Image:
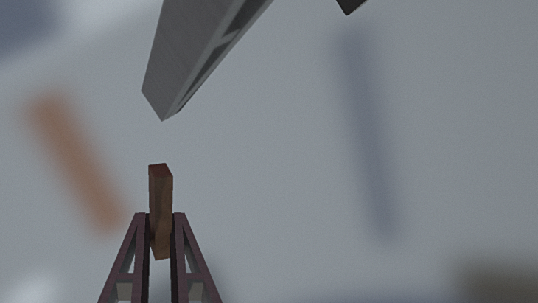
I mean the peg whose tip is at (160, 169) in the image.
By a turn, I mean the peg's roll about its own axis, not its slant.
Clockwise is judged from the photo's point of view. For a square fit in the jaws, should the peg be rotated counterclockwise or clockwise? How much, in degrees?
14 degrees clockwise

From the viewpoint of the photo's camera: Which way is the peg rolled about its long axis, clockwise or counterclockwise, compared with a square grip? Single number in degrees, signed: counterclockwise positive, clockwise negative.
+14
